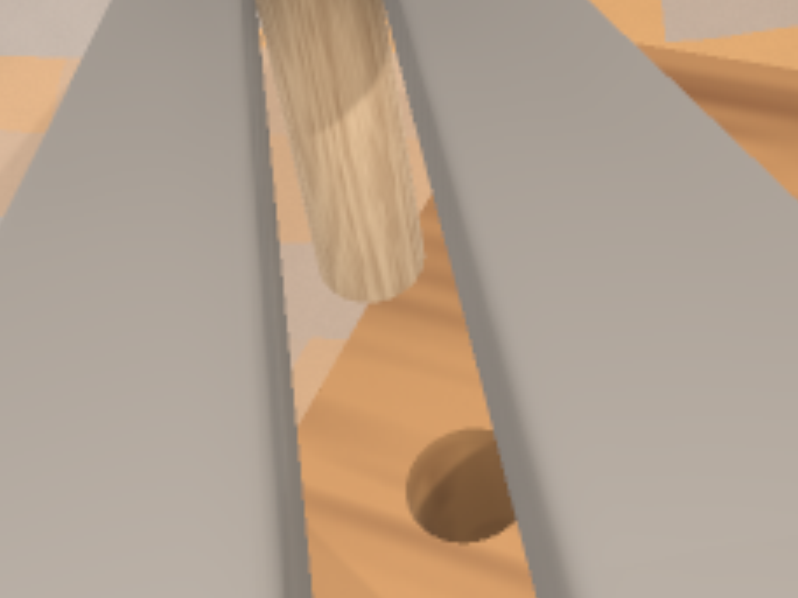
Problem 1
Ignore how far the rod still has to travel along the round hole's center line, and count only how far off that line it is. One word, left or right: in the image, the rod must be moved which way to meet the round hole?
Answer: right
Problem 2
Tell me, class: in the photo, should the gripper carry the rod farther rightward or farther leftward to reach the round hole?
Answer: It should carry it farther rightward.
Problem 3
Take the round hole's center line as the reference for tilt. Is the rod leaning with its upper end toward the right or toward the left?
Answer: Its upper end is leaning toward the right.
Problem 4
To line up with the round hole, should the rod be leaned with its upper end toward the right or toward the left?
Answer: Its upper end should be leaned toward the left.
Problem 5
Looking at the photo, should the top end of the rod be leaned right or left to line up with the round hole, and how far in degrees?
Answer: Left, 6°
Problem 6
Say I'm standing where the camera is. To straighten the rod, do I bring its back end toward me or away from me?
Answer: Away
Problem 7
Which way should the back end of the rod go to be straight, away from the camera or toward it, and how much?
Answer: Away from the camera, 5 degrees.
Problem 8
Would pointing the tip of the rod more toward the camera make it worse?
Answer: No
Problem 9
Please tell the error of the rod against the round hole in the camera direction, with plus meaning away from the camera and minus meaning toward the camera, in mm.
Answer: +20.4 mm
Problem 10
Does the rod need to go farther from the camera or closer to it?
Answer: Closer to the camera, by 20.4 mm.
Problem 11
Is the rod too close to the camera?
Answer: No.
